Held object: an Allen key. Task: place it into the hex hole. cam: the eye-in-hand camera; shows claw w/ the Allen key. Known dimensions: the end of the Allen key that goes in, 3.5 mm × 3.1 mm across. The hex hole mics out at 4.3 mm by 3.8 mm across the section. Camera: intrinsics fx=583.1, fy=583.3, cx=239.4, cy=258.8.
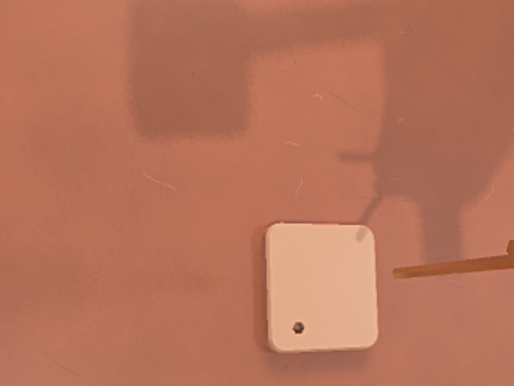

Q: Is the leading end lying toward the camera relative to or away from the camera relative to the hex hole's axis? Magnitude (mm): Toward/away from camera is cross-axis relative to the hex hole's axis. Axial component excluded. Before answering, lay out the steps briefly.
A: Leading end at [396, 273], hex hole at [298, 328]
Gap along the axis ≈ 41.3 mm
Pushed straight in, it lands at [331, 280]
Its miss has a component of 34.8 px away from the camera
Scale that way ≈ 2.58 px/mm
Offset = 34.8 / 2.58 = 13.5 mm
Final answer: Away, 13.5 mm
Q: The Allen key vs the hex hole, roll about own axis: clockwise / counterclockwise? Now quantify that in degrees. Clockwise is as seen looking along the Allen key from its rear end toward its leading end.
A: Unclear from this view: somewhere between 22° clockwise and 16° counterclockwise. A closer look or another angle would help.
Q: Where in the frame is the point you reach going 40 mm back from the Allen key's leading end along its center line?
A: [495, 263]
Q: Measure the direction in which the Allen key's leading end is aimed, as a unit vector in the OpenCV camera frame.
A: [-0.30, 0.08, 0.95]
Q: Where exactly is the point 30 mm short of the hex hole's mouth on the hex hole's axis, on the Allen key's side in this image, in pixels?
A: [339, 331]
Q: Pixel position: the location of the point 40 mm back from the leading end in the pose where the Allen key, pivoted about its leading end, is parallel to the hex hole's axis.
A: [495, 262]
